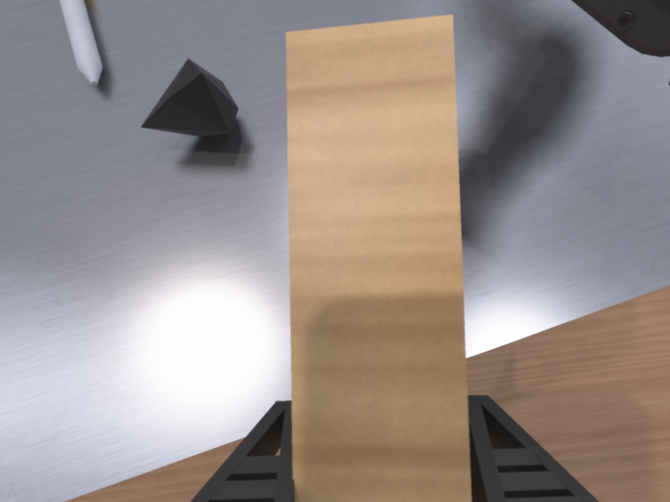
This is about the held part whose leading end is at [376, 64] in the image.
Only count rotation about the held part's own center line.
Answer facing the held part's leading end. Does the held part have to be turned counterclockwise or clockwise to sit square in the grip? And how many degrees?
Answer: Counterclockwise, 9°

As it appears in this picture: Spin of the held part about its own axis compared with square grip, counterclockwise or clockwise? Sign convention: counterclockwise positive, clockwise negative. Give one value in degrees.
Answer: +9
